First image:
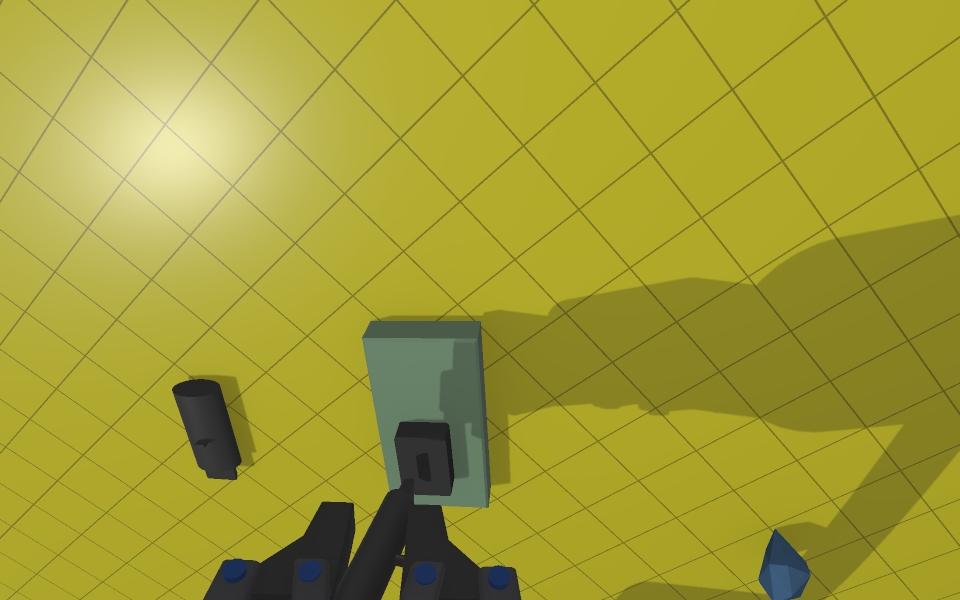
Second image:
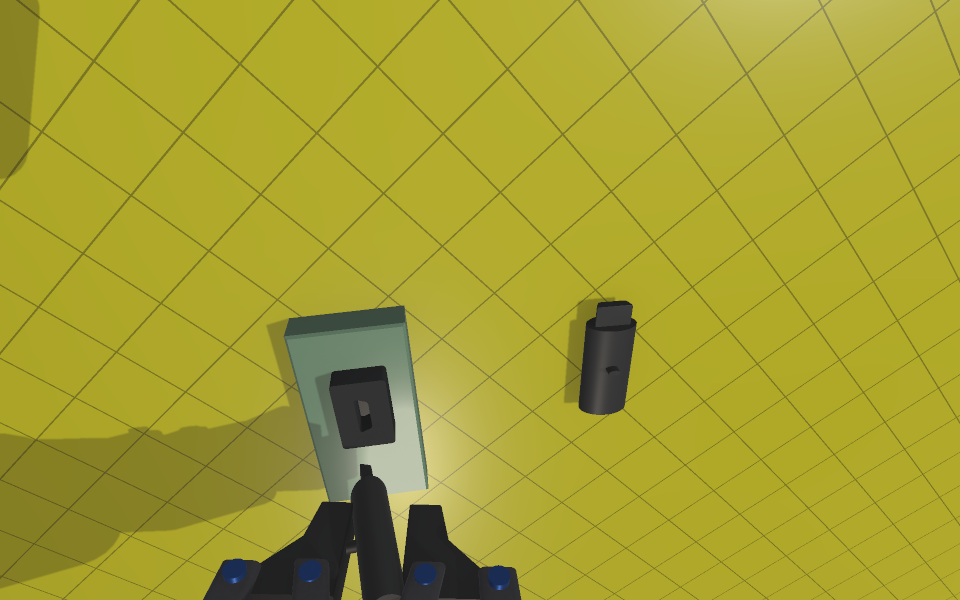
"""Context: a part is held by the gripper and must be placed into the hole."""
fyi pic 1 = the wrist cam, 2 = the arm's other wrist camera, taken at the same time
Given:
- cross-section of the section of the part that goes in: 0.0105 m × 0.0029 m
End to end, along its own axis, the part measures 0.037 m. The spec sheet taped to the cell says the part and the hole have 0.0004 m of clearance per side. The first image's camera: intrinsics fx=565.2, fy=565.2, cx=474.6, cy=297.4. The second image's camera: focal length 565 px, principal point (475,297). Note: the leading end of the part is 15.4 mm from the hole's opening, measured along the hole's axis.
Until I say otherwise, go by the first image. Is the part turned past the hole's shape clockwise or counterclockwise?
clockwise

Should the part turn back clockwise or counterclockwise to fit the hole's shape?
counterclockwise

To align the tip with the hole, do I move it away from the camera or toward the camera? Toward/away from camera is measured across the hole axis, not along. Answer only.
away

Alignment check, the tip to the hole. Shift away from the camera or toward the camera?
away

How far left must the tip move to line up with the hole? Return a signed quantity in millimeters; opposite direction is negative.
-2.2

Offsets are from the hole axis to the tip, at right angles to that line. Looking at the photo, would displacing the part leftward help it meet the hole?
No

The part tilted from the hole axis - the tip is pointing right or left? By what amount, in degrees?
right, 9°
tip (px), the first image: (408,491)
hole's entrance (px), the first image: (423,467)
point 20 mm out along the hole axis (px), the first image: (409,524)
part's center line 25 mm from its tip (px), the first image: (368,575)
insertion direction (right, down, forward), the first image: [0.10, -0.48, 0.87]
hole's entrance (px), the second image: (363,415)
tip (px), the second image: (365,477)
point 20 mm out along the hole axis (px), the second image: (359,471)
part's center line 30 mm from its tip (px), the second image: (382,584)
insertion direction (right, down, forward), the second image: [-0.12, -0.49, 0.86]
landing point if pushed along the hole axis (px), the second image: (368,434)
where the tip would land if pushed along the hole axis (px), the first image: (420,449)

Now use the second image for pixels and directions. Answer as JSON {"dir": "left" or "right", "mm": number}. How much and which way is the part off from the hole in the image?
{"dir": "right", "mm": 1.6}

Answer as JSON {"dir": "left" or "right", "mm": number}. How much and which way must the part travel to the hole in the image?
{"dir": "left", "mm": 1.6}
